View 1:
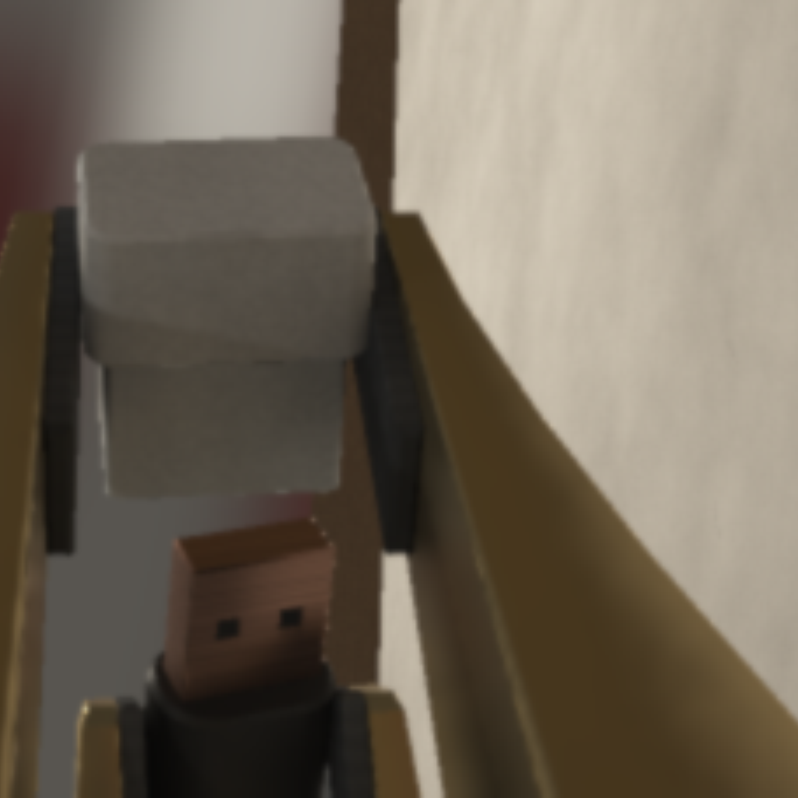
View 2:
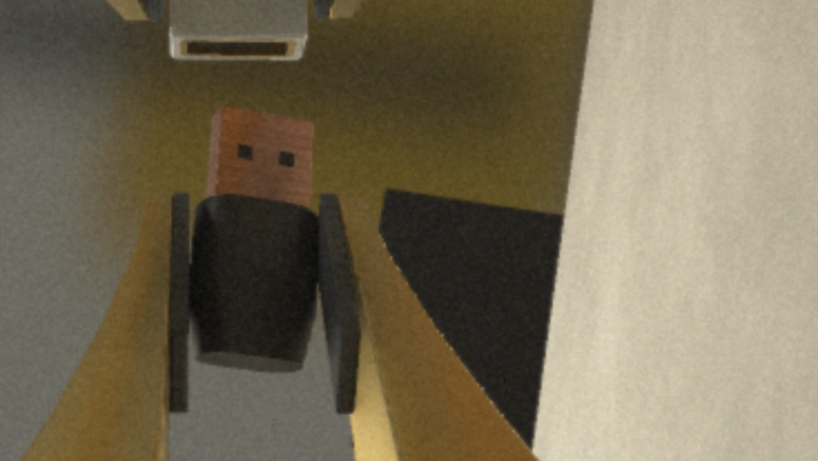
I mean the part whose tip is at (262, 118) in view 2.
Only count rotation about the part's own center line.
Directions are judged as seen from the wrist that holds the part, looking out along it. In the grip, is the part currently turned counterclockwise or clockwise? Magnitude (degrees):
16 degrees clockwise

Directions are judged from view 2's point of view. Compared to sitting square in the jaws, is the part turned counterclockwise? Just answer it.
No

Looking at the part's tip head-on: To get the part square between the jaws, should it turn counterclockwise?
No

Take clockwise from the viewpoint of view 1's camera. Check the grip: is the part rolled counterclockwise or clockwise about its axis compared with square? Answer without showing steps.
Counterclockwise
